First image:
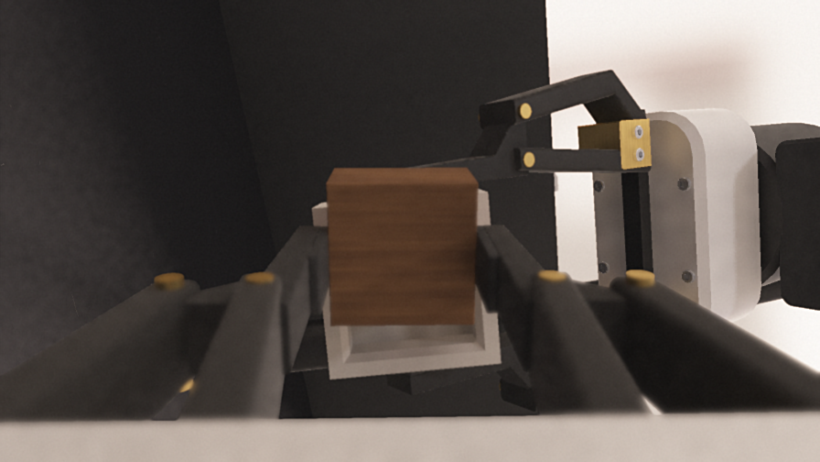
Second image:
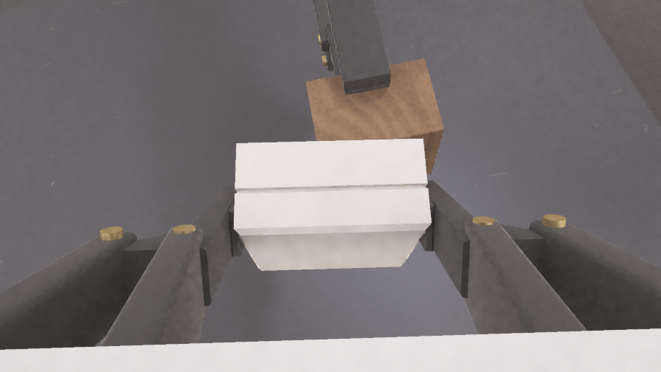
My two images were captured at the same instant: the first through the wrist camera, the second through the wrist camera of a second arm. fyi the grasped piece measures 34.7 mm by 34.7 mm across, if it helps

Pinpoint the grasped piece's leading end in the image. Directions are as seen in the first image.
(401, 232)

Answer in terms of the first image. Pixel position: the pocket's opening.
(407, 287)

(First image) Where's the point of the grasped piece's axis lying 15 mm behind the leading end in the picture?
(402, 247)

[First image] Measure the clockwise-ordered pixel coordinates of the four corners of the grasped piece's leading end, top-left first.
(334, 168), (466, 167), (463, 292), (338, 293)

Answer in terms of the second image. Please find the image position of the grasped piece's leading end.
(380, 165)

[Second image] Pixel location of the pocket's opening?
(329, 174)

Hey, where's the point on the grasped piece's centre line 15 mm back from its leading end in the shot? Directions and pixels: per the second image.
(371, 121)

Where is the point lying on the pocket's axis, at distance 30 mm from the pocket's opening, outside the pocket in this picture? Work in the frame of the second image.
(326, 86)

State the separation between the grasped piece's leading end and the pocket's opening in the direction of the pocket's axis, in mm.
2.8

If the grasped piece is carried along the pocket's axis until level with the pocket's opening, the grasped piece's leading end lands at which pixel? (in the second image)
(381, 173)

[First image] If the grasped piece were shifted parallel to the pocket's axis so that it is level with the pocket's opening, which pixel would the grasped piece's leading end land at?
(401, 230)

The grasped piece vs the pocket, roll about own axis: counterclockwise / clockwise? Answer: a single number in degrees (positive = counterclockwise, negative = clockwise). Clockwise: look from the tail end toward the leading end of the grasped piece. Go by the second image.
-5

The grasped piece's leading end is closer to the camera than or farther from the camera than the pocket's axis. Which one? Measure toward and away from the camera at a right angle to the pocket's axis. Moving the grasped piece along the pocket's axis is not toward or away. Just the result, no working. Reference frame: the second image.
farther

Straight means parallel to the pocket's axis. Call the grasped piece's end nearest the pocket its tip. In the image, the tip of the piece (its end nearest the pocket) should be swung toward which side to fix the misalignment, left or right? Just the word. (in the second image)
left

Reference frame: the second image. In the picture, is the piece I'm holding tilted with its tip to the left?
No

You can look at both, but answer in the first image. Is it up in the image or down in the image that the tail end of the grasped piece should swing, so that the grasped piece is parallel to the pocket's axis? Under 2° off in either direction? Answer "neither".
up

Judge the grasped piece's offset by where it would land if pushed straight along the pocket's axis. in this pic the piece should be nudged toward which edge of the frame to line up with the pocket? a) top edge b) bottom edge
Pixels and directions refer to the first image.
b
